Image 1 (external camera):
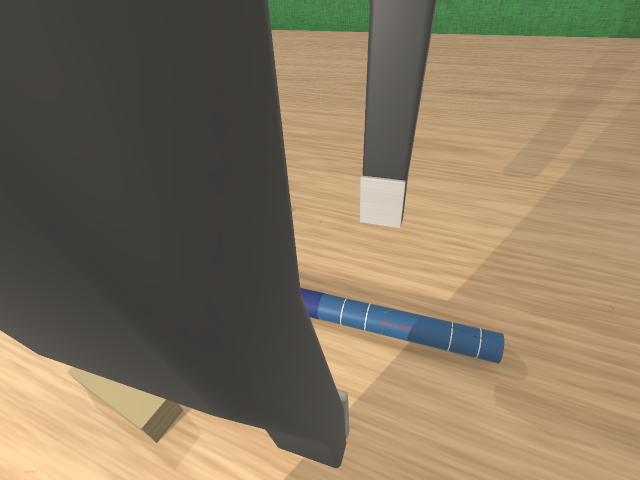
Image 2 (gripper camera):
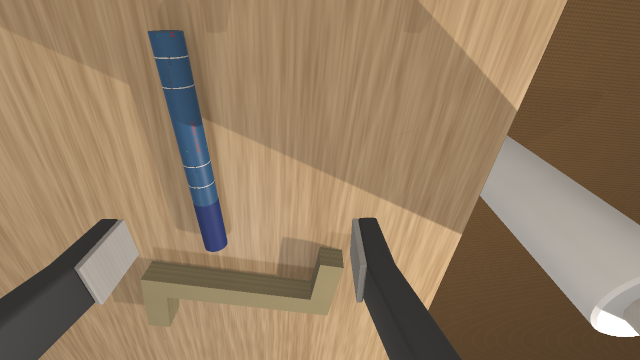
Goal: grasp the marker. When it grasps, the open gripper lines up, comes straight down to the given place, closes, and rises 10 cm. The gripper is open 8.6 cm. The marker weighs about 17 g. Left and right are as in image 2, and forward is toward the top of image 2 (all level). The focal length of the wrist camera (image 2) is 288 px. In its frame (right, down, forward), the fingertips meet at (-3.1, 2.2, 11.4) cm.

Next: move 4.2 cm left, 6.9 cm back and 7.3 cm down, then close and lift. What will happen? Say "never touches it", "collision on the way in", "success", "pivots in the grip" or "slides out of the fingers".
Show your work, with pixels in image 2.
Open fingertips: (160, 240) and (278, 239)
Their height above the table: 0.8 cm
Way in: clear.
The fingers overlap it by 0.8 cm from their tips.
Width at the pads: 1.5 cm
Once gripped, the pads press on it about 5° from head-on.
Weight: about 17 g
Center of mass: (196, 159), 6.5 cm horizontally from the middle of where it's gripped
The pads can hold that.
Answer: success
